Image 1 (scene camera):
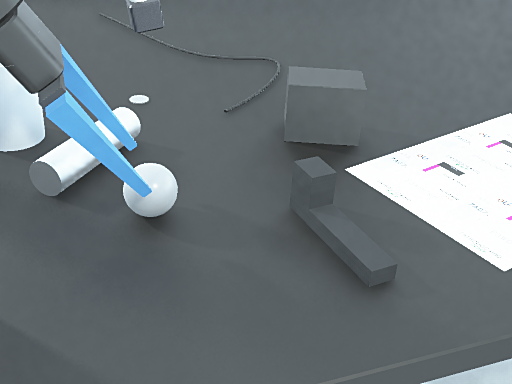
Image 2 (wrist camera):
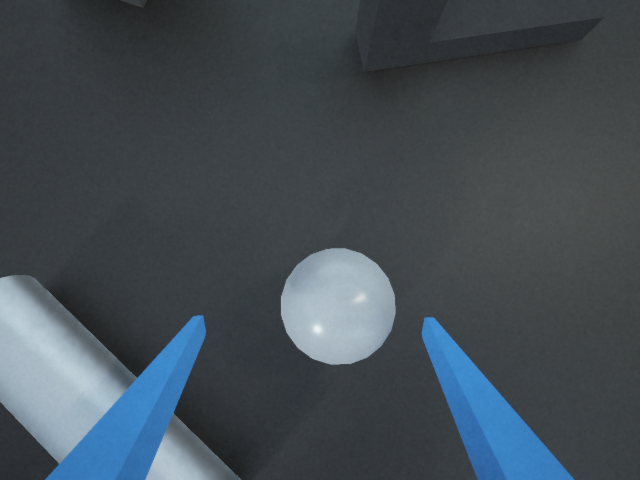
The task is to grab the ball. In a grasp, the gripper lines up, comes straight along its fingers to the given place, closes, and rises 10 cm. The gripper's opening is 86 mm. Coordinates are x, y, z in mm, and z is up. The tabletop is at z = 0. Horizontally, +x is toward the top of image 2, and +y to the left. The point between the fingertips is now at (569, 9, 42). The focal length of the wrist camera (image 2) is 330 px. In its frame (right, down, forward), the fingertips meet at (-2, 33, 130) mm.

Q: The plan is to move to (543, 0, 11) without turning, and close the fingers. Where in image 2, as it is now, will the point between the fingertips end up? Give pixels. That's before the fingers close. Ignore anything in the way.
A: (333, 375)

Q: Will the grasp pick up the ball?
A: No.

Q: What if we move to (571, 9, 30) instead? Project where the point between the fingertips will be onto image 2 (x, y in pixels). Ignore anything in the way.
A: (314, 317)

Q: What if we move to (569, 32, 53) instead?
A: (251, 327)

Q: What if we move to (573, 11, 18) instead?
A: (311, 310)

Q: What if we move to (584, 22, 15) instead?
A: (286, 286)

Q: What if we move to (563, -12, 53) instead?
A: (373, 345)

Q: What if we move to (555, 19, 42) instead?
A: (288, 361)

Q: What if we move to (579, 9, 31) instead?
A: (314, 297)
